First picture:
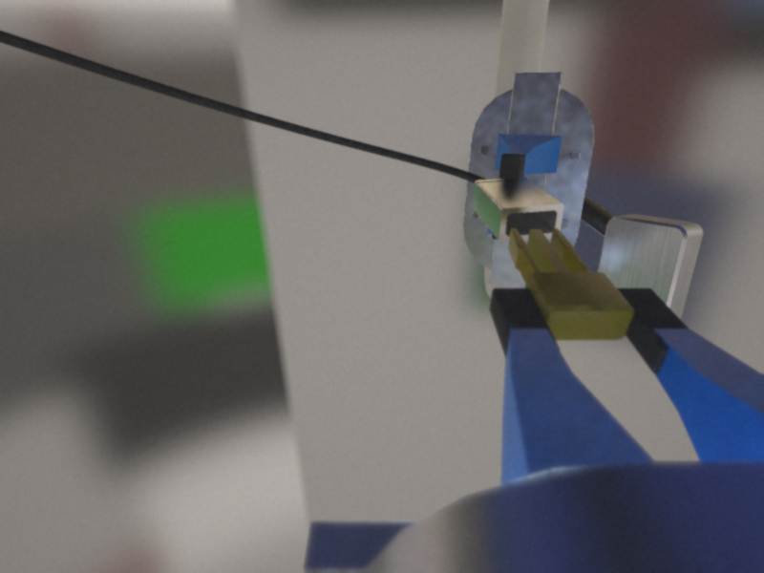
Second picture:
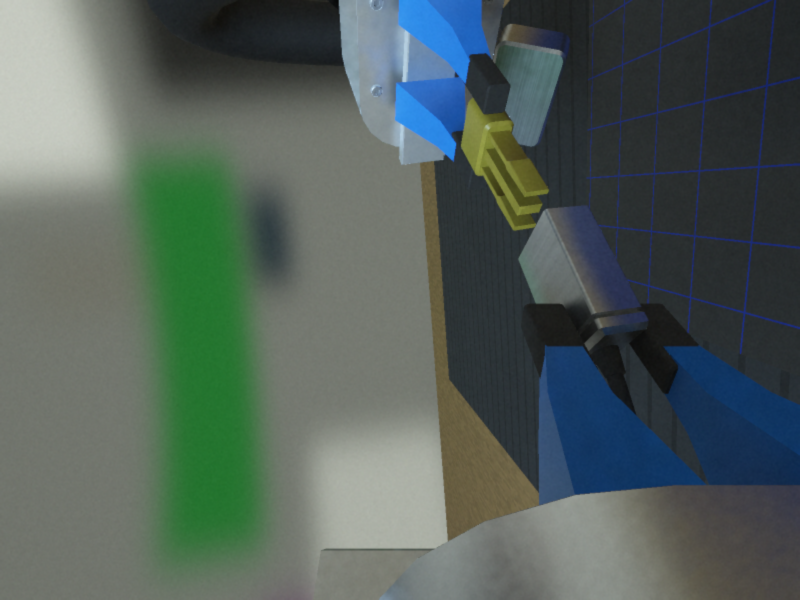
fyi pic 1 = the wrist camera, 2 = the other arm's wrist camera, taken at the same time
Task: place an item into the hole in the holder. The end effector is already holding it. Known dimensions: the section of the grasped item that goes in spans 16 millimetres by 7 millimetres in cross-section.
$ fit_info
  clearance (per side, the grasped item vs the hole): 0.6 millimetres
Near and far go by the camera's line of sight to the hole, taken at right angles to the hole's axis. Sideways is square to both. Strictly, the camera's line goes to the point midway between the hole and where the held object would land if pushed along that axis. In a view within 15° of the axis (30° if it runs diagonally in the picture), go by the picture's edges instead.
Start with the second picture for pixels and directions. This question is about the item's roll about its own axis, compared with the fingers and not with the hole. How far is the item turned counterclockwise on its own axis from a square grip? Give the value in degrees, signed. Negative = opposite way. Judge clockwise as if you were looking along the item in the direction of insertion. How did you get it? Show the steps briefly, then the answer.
Across its tip, its midline runs from [519, 212] to [541, 209]
Square in the fingers, that would run from [519, 212] to [541, 209]
So it's rolled about 0°
So: 0
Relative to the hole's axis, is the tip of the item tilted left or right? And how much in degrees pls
5° right
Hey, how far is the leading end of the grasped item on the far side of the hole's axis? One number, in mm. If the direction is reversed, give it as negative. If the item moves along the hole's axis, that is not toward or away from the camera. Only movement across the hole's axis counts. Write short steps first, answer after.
The second picture: tip at [530, 210], hole at [551, 234]
The first picture: tip at [532, 238], hole at [531, 223]
Let g be the gap along the axis, d the offset away from the second picture's camera, and s the offset to the right in the second picture
s ≈ -2.4 mm
In the second picture it looks 8.6 mm out along the axis: 0.86 g - 0.52 d - 0.01 s = 8.6
In the first picture it looks 3.7 mm out along the axis: 0.52 g - 0.84 d - 0.14 s = 3.7
Solving: g = 12.1 mm, d = 3.5 mm
So: 3.5
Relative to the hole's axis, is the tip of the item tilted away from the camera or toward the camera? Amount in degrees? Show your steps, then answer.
Tip at [530, 210]
30 mm back along its center line: [492, 147]
If it were straight, that would be at [498, 139]
The difference has a component of 4.2 px away from the camera
At about 2.21 px/mm, that's 4.2 / 2.21 = 1.9 mm
Its tail end leans asin(1.9 / 30) = 4° that way, so its tip points toward the camera
So: 4° toward
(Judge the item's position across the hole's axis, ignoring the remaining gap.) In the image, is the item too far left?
Yes
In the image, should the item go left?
No
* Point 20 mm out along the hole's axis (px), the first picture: [557, 248]
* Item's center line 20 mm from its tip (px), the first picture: [553, 271]
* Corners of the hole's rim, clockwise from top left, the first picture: [507, 213], [558, 209], [554, 232], [504, 236]
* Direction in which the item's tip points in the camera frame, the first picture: [0.01, -0.52, 0.85]
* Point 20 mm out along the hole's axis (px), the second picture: [526, 179]
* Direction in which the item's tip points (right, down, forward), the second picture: [0.25, 0.78, -0.58]
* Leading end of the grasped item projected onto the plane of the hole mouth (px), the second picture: [545, 244]
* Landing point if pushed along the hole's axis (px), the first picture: [518, 224]
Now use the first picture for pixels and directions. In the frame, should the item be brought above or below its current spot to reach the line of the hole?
Above
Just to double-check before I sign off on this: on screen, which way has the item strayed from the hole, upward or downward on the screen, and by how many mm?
Downward, 3.0 mm
